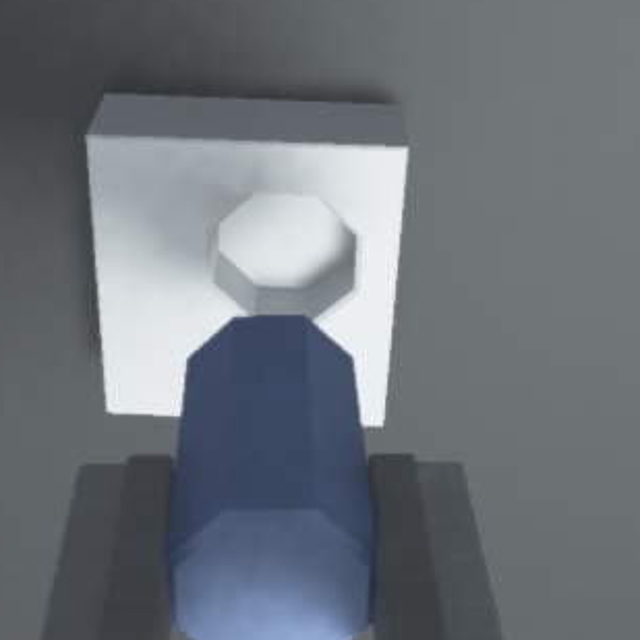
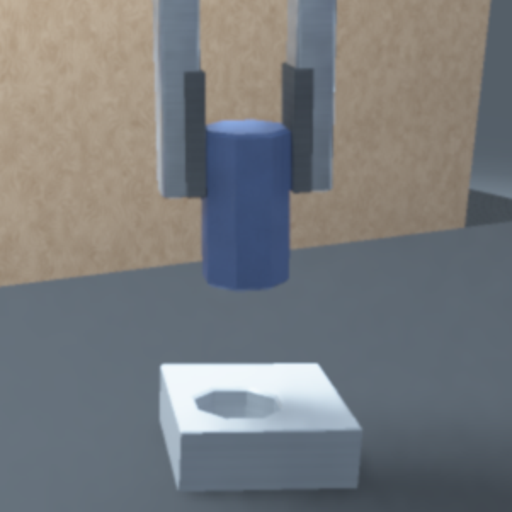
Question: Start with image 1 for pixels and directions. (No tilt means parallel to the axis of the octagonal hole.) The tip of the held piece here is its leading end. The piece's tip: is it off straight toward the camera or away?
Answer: Away, by 2°.

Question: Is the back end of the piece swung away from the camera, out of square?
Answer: No

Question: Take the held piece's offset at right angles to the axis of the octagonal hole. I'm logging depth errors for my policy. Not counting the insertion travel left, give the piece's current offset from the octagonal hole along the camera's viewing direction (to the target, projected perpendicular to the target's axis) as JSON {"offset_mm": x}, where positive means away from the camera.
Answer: {"offset_mm": -2.0}

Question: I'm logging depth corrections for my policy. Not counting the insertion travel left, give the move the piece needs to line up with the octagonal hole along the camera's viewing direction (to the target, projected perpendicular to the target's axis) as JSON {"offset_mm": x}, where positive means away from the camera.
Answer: {"offset_mm": 2.0}

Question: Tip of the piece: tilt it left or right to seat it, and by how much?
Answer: Right by 3°

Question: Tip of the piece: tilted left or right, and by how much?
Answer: Left by 3°

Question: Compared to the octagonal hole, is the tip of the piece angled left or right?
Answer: Left.
